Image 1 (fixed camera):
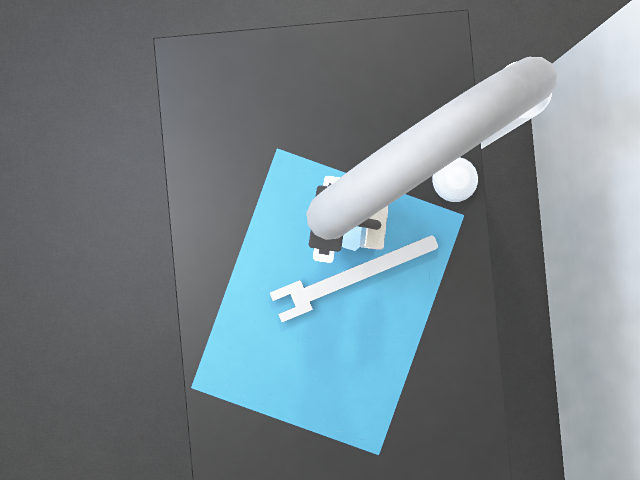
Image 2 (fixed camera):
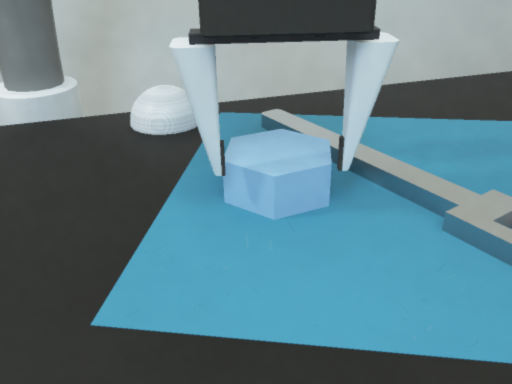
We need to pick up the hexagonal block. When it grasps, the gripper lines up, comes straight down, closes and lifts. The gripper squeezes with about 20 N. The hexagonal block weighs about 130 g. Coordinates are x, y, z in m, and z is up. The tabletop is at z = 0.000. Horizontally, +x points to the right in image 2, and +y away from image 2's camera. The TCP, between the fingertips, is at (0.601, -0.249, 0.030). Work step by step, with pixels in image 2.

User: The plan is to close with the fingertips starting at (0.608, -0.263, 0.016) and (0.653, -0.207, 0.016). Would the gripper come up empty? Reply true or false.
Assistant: Open fingertips: (294, 202) and (351, 164)
Their height above the table: 0.016 m
Way in: clear.
The fingers overlap it by 0.016 m from their tips.
They meet a corner or a slope.
That's too steep for friction to hold.
Answer: true
